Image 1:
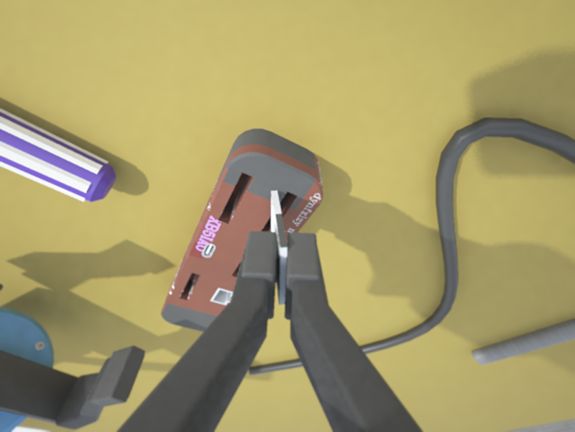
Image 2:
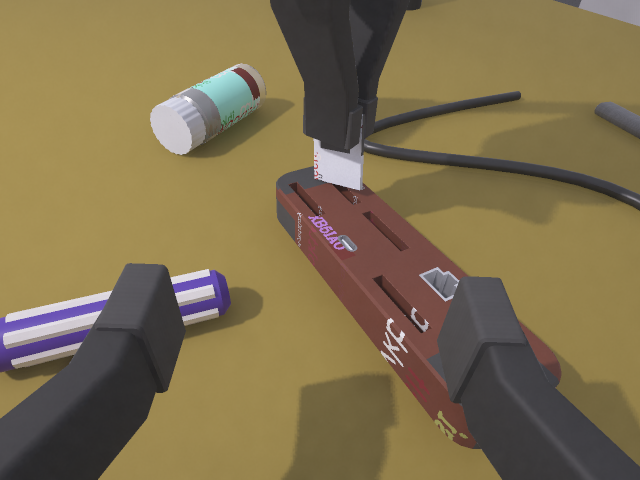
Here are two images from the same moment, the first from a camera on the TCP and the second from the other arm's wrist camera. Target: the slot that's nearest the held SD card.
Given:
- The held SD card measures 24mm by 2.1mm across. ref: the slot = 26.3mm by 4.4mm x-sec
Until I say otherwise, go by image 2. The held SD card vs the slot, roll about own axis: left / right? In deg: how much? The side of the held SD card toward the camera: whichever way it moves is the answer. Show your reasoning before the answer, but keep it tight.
Across its leading end, its midline runs from [315, 178] to [360, 189]
Matched to the slot, that would run from [324, 175] to [352, 193]
So it's rolled about 25° right
Final answer: 25° right

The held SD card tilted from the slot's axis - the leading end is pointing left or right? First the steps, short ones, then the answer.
Leading end at [337, 184]
10 mm back along its center line: [337, 162]
If it were straight, that would be at [339, 164]
The difference has a component of 1.5 px left
At about 2.31 px/mm, that's 1.5 / 2.31 = 0.6 mm
Its tail end leans asin(0.6 / 10) = 3° that way, so its leading end points right
Final answer: right

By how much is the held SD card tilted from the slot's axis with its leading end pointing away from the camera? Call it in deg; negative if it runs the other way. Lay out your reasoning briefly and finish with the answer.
If it were straight, the held SD card would be seen about 57° from end-on
It's seen about 68° from end-on
Its tail end leans 68 - 57 = 11° farther from the camera, so its leading end points closer to the camera
Final answer: -11

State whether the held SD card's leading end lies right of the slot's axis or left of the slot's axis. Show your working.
Leading end at [337, 184], slot at [341, 188]
Gap along the axis ≈ 2.0 mm
Pushed straight in, it lands at [337, 187]
Its miss has a component of 4.1 px left
Scale that way ≈ 2.22 px/mm
Offset = 4.1 / 2.22 = 1.8 mm
Final answer: left

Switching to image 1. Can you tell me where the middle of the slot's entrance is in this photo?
[276, 216]

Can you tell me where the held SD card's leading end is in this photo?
[274, 217]

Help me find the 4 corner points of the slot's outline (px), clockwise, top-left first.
[287, 191], [297, 196], [267, 238], [258, 235]

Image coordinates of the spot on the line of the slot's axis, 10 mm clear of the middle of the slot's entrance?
[275, 235]

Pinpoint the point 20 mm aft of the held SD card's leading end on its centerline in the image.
[279, 251]

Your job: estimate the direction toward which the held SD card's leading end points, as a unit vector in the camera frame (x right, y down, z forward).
[-0.12, -0.55, 0.83]

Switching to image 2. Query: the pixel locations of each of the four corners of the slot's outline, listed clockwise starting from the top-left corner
[322, 175], [330, 172], [361, 202], [353, 204]

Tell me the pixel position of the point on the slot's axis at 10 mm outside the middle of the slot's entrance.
[343, 168]

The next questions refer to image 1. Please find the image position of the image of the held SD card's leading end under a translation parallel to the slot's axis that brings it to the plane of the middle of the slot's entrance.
[274, 213]

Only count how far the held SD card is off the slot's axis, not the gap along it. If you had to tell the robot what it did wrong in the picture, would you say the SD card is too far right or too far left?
I'd say it's too far left.

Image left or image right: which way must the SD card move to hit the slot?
Image right
